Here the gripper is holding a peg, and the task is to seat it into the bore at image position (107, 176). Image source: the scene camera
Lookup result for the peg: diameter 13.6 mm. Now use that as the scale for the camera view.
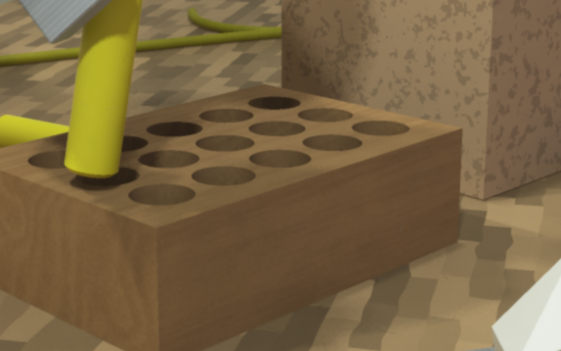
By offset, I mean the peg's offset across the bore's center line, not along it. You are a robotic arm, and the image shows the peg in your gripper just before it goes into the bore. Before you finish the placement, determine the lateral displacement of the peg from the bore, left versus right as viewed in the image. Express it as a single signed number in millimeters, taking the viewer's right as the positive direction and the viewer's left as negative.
-4.3 mm
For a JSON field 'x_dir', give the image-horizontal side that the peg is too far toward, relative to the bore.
left
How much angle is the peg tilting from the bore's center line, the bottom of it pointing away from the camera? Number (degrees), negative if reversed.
-3.0
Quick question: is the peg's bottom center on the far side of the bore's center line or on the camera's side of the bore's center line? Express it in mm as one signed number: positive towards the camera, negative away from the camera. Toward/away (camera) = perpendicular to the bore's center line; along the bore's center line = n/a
9.7
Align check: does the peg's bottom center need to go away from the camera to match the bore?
Yes
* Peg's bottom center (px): (90,171)
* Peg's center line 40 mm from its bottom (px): (112,13)
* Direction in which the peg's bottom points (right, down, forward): [-0.15, 0.97, 0.21]
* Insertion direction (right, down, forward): [0.02, 0.96, 0.27]
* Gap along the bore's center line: 4.5 mm
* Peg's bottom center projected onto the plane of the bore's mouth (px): (91,188)
